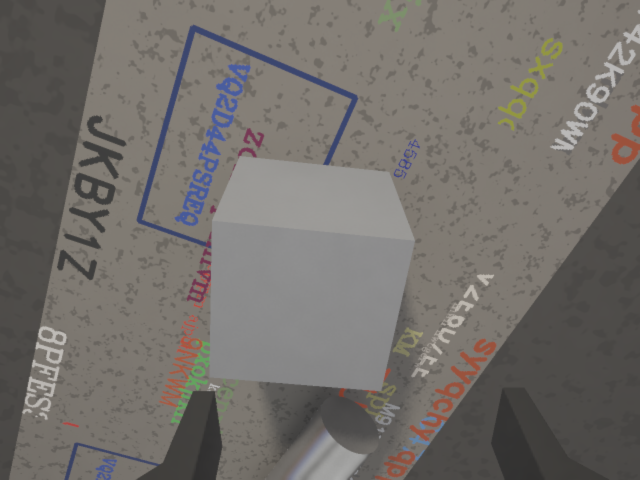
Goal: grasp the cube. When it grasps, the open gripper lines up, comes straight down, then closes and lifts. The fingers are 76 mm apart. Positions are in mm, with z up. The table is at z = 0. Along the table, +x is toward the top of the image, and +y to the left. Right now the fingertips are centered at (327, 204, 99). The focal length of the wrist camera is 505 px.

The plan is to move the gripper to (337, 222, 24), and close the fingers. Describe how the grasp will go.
It's held firmly, and lifts cleanly.
